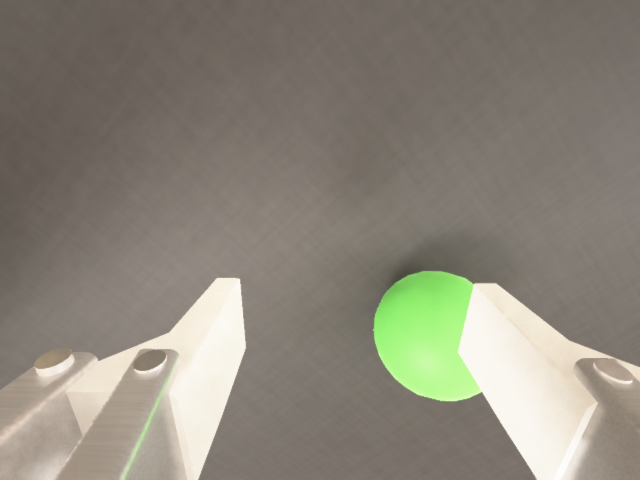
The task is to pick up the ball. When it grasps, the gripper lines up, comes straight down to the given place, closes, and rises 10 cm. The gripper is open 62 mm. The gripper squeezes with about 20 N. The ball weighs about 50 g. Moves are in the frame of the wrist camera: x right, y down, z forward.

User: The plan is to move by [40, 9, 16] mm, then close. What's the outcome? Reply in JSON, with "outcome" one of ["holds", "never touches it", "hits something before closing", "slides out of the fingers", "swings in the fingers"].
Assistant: {"outcome": "never touches it"}

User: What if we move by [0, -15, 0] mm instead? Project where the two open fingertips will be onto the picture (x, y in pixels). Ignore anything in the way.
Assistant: [242, 260] and [465, 264]

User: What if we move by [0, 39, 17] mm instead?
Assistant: [256, 420] and [440, 424]
